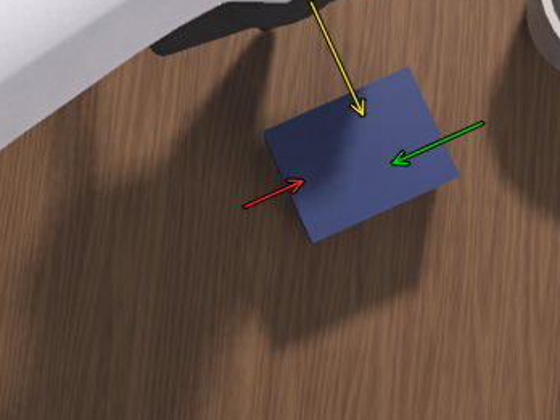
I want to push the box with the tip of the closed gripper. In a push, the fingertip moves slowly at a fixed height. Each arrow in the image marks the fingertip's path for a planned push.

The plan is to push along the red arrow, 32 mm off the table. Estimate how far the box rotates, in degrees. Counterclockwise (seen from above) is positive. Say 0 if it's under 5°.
0
